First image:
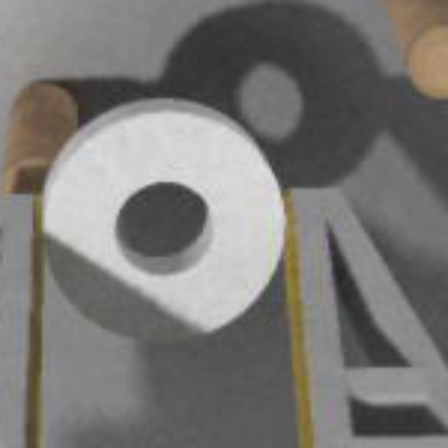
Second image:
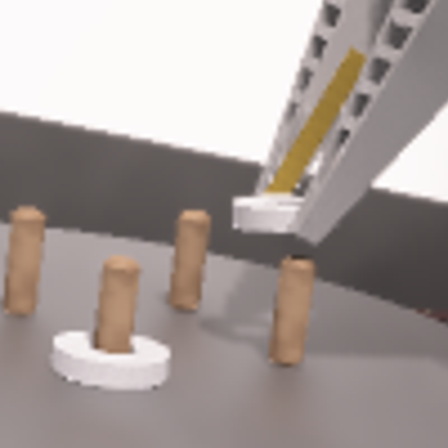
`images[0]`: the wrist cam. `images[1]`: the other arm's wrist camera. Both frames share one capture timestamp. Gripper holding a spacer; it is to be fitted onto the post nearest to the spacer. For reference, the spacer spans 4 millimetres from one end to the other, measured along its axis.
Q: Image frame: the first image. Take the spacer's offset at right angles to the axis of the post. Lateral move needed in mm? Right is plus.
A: -10 mm
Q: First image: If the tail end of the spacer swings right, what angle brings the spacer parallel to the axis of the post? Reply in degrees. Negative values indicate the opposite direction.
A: -4
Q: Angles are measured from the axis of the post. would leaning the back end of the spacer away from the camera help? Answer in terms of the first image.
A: yes
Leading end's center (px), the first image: (159, 211)
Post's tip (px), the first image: (36, 198)
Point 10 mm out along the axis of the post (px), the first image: (31, 250)
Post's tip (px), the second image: (299, 257)
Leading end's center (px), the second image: (285, 225)
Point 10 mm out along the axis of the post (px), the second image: (307, 203)
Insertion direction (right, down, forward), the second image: [-0.15, 0.96, 0.23]
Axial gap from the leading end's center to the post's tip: 4 mm
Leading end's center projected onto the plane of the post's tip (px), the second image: (282, 244)
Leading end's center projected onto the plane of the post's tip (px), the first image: (158, 194)
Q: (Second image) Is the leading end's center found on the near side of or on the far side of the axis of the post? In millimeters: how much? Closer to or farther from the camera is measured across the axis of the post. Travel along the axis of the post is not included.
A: Far side, 10 mm
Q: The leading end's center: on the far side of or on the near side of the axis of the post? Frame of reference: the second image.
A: Far side
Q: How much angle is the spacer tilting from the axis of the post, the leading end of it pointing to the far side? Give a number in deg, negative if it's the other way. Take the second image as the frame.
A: -2
